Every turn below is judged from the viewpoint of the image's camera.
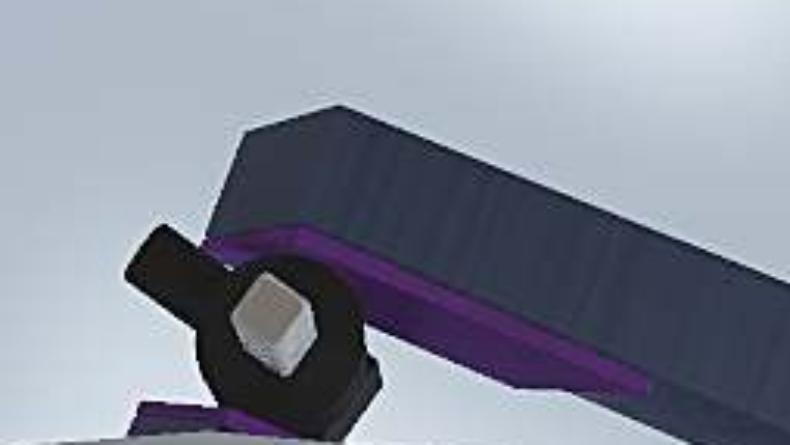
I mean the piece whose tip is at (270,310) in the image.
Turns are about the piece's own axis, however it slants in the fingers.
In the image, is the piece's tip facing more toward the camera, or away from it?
toward
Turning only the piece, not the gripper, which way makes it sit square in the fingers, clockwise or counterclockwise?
counterclockwise
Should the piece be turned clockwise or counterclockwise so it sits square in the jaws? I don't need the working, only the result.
counterclockwise
